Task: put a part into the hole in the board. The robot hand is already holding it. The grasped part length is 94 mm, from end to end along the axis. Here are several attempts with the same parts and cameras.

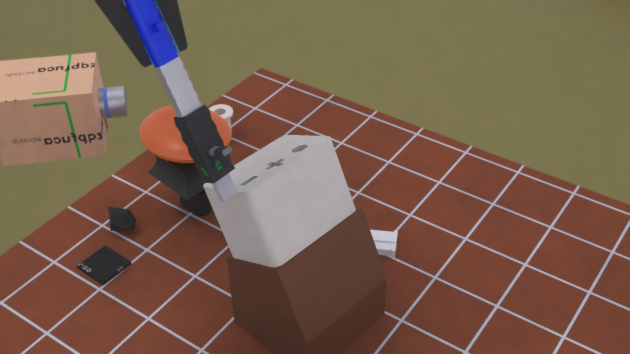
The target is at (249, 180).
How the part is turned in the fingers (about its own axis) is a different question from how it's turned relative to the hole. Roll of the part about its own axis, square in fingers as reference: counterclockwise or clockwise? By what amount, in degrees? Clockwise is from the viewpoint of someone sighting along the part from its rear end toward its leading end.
27.1° counterclockwise
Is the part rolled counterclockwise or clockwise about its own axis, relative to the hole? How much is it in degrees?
3.3° counterclockwise
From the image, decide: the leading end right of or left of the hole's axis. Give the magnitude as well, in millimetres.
11 mm left

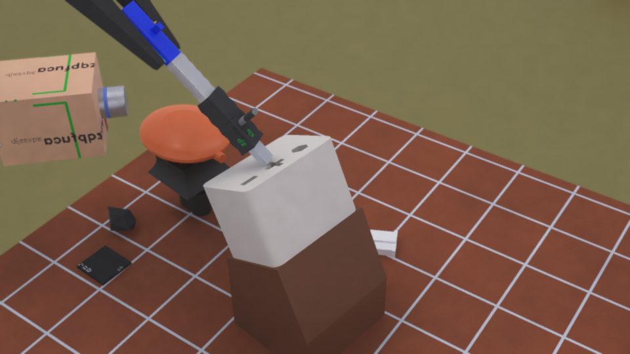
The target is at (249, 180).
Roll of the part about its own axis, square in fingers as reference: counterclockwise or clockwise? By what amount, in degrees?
2.2° counterclockwise
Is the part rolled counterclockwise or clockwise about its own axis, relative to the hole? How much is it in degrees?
26.3° counterclockwise
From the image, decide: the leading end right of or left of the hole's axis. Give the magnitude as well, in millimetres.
11 mm right

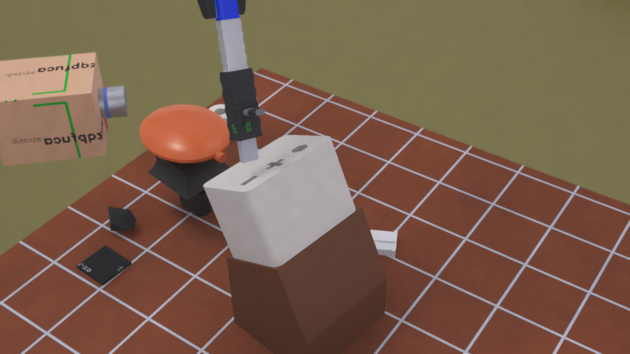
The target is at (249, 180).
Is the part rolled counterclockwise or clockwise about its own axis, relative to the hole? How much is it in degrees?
0.2° counterclockwise
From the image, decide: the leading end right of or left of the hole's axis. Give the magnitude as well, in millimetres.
3 mm right

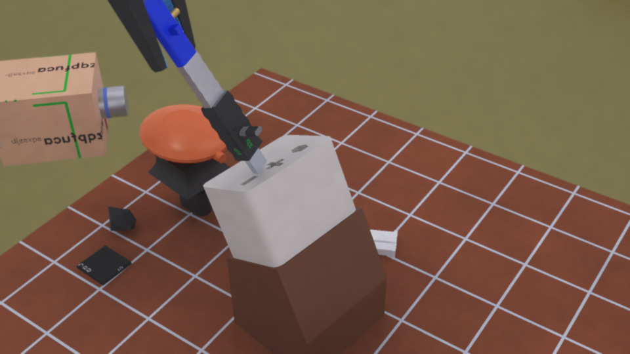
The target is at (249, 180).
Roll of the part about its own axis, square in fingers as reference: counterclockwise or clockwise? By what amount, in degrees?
12.1° clockwise
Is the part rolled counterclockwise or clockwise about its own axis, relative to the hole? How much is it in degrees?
10.1° counterclockwise
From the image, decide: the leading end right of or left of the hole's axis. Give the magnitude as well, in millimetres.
7 mm right

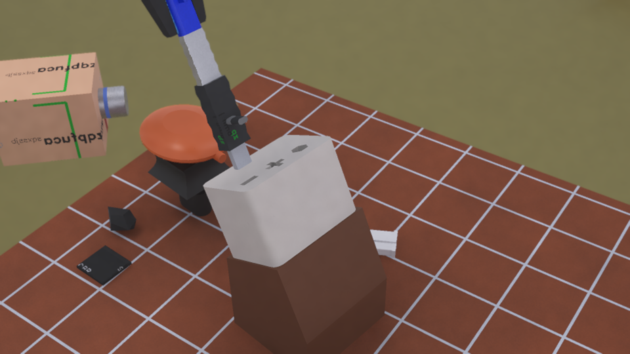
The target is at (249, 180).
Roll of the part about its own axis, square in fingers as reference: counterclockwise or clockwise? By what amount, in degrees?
0.0°
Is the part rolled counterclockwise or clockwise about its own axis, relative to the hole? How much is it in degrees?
0.0°
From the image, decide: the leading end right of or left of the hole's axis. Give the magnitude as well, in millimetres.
0 mm

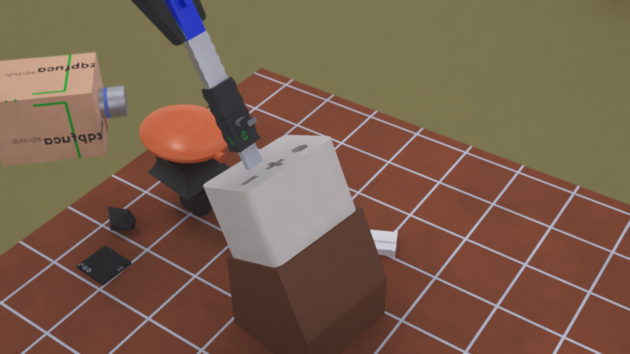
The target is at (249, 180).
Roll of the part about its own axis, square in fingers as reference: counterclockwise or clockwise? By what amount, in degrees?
18.2° clockwise
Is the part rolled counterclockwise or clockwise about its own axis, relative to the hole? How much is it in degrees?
0.3° clockwise
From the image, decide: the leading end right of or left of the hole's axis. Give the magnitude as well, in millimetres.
5 mm right

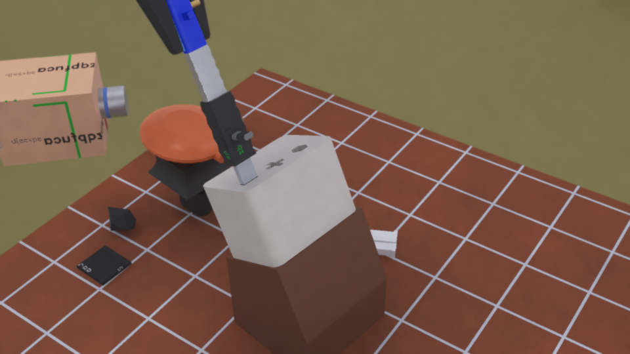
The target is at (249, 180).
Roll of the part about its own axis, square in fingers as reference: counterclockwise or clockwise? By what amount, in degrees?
5.5° clockwise
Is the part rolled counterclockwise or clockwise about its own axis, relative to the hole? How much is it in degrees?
0.0°
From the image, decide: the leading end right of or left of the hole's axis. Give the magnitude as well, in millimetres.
0 mm
